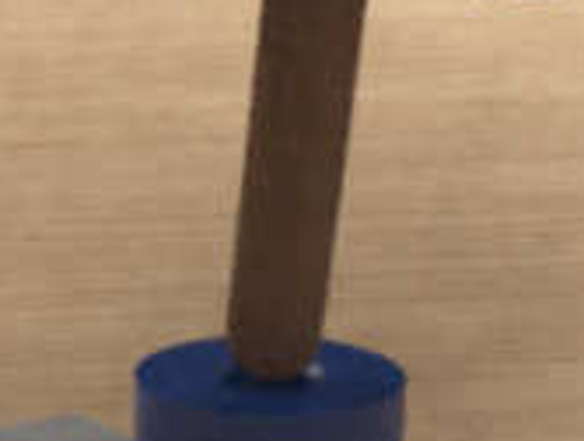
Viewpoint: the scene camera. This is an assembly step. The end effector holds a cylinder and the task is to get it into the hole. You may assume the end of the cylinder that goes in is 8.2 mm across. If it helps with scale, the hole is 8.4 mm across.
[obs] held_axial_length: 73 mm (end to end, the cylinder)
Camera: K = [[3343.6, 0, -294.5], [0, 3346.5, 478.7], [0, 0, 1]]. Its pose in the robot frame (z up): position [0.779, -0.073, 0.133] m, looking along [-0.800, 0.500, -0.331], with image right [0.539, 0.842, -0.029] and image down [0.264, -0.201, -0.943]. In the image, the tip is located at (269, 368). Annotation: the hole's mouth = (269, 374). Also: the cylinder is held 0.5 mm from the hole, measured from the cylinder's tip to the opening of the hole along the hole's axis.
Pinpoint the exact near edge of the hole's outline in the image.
(269, 389)

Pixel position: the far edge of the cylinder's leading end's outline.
(270, 355)

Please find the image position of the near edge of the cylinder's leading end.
(268, 382)

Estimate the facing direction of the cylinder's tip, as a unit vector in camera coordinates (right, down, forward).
[0.01, 0.76, 0.65]

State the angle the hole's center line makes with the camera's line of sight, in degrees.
72°

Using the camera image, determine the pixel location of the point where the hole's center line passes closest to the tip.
(269, 368)

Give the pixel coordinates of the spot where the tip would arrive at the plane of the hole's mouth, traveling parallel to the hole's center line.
(269, 374)

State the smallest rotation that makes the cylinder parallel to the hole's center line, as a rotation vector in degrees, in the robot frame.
[-11, -18, 0]

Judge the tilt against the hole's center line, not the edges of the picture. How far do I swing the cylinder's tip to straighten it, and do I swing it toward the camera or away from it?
21°, toward the camera

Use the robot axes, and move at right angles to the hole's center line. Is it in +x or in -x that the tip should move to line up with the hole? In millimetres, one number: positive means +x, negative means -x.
0.0

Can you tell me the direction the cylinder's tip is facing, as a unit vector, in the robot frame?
[-0.31, 0.18, -0.93]

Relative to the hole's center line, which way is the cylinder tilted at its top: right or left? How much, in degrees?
right, 4°

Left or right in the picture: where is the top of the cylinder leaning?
Right
